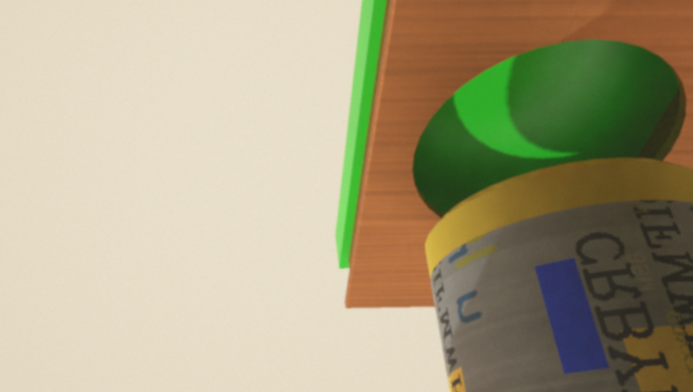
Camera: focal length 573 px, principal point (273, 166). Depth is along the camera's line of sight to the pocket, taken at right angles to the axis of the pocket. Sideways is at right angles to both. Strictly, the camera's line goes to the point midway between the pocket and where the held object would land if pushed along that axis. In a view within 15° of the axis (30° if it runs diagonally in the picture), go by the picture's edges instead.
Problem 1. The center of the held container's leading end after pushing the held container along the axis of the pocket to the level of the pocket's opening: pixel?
(535, 175)
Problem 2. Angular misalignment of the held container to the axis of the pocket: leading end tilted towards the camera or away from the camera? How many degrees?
12° towards
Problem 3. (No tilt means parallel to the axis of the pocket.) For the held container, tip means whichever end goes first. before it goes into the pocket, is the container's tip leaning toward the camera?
yes
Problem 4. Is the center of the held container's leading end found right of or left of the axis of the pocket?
left
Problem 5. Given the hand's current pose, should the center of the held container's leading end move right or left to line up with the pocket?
right
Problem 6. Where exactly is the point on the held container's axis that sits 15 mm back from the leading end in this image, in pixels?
(581, 296)
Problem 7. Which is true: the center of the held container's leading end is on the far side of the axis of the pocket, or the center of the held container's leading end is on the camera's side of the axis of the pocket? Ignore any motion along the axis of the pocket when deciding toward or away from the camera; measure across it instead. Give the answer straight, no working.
far side
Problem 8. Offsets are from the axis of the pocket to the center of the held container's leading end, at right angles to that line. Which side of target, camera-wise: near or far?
Far.
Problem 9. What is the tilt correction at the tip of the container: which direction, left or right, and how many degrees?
Left, 8°
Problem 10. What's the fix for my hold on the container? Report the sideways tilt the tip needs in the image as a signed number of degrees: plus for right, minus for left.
-8°
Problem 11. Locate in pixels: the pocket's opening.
(543, 151)
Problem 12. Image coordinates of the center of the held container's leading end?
(558, 223)
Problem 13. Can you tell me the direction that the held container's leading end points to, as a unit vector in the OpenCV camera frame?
[-0.02, -0.85, 0.52]
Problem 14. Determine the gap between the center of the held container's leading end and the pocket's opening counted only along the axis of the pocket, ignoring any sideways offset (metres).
0.013
